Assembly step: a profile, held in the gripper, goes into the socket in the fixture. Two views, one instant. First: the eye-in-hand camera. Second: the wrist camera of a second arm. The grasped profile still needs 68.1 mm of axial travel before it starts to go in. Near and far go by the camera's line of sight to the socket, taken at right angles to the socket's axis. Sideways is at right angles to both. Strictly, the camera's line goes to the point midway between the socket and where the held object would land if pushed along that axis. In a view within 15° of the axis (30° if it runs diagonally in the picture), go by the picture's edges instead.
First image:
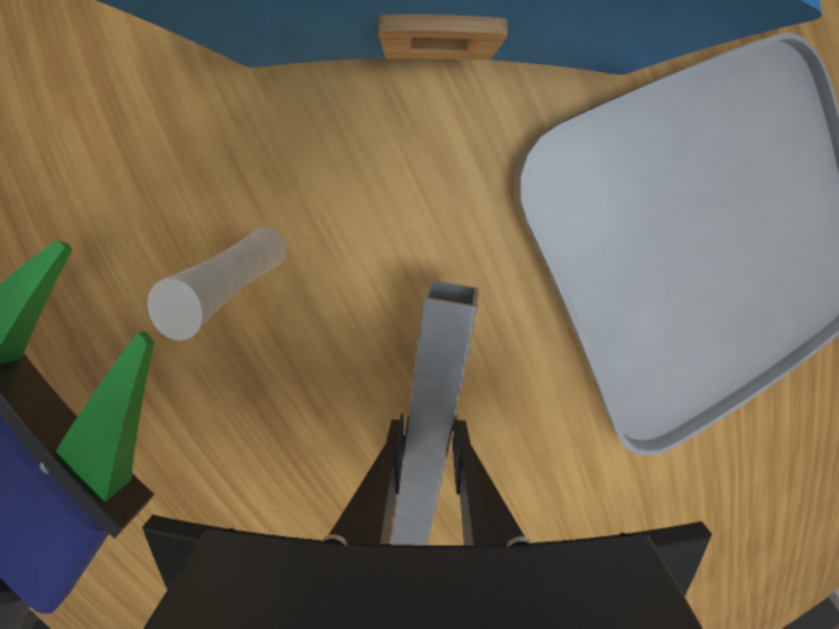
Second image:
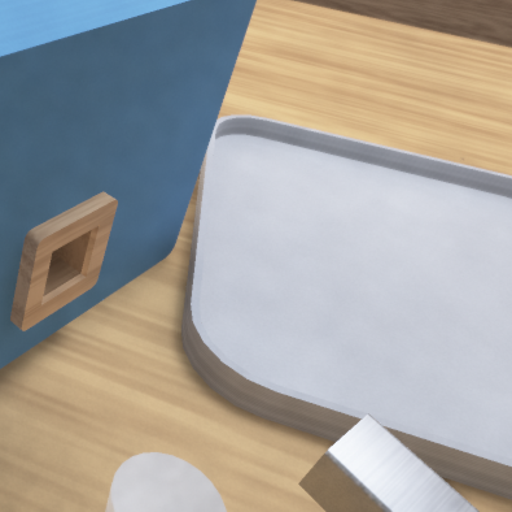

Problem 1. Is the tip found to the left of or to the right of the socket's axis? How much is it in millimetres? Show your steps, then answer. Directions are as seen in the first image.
Tip at (452, 292), socket at (440, 46)
Gap along the axis ≈ 68.1 mm
Pushed straight in, it lands at (455, 48)
Its miss has a component of 15.4 px right
Scale that way ≈ 3.81 px/mm
Offset = 15.4 / 3.81 = 4.0 mm
Answer: Right, 4.0 mm

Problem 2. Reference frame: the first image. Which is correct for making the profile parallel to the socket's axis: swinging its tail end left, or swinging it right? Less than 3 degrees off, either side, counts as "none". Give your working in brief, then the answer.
Tip at (452, 292)
50 mm back along its center line: (429, 428)
If it were straight, that would be at (446, 439)
The difference has a component of 17.9 px left
At about 3.0 px/mm, that's 17.9 / 3.0 = 6.0 mm
Its tail end leans asin(6.0 / 50) = 7° that way, so its tip points right
Answer: Right

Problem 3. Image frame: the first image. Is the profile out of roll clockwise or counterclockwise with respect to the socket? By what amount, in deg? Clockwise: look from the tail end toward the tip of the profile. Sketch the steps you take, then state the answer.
Across its tip, its midline runs from (426, 288) to (478, 297)
Matched to the socket, that would run from (425, 289) to (477, 295)
So it's rolled about 8° counterclockwise
Answer: Counterclockwise, 8 degrees

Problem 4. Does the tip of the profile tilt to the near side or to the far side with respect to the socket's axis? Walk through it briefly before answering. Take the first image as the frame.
Tip at (452, 292)
50 mm back along its center line: (429, 428)
If it were straight, that would be at (446, 439)
The difference has a component of 8.4 px to the far side
At about 1.68 px/mm, that's 8.4 / 1.68 = 5.0 mm
Its tail end leans asin(5.0 / 50) = 6° that way, so its tip points to the near side
Answer: Near side

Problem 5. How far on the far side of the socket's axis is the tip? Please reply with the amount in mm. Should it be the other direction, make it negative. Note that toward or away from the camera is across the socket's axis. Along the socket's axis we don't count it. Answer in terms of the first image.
+2.0

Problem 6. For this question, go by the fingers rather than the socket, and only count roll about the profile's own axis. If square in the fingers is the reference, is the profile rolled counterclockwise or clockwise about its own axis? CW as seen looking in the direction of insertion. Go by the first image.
Counterclockwise

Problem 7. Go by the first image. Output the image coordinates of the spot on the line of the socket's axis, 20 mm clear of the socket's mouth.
(439, 118)

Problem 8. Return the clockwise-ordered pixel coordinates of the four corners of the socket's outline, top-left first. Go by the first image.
(410, 38), (473, 40), (466, 53), (411, 52)

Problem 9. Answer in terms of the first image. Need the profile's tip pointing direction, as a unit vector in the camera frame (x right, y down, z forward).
[0.12, -0.89, -0.43]

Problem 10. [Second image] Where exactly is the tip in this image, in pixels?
(333, 448)

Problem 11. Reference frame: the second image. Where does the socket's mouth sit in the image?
(70, 265)

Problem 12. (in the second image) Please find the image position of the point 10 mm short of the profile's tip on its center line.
(377, 491)

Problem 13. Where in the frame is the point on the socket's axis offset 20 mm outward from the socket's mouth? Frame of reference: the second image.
(132, 311)

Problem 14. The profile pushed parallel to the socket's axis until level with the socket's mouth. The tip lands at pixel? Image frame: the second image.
(79, 264)

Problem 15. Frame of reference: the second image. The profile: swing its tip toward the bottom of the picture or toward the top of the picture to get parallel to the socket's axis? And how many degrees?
Down, 9 degrees
